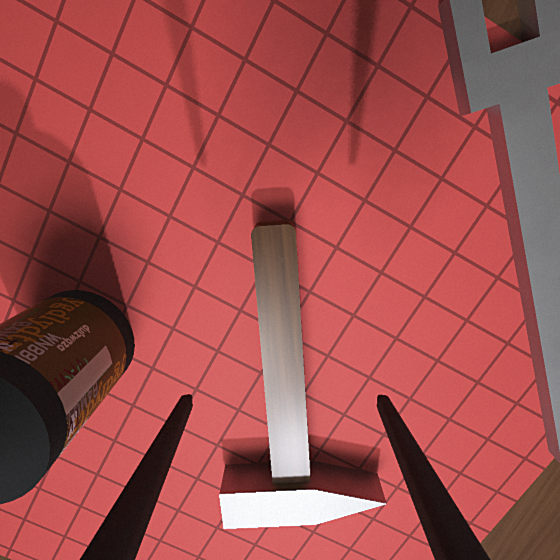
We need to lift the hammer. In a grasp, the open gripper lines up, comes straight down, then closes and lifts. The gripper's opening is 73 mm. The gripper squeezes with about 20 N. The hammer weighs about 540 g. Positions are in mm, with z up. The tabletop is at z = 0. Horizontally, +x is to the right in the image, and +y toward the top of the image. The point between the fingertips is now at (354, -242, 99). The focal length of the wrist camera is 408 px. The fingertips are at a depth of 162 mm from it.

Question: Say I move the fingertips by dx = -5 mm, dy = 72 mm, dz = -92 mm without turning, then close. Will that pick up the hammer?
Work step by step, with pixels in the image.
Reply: Open fingertips: (211, 198) and (340, 198)
Their height above the table: 7 mm
Way in: clear.
Between the pads: nothing. They close 9 mm to the side of it.
Answer: No.

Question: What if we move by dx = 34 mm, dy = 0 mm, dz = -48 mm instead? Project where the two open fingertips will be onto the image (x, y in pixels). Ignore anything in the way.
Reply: (278, 349) and (422, 349)

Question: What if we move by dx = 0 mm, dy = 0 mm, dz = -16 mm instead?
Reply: (200, 380) and (368, 380)
